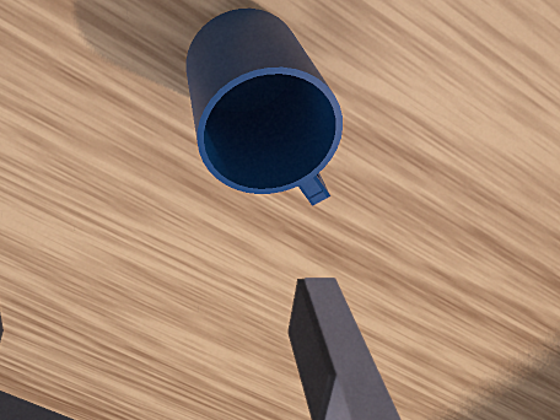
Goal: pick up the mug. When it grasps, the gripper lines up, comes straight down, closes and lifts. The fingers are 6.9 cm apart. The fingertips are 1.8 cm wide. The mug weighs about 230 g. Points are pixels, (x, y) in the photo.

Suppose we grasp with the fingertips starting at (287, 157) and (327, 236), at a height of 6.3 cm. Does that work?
No.
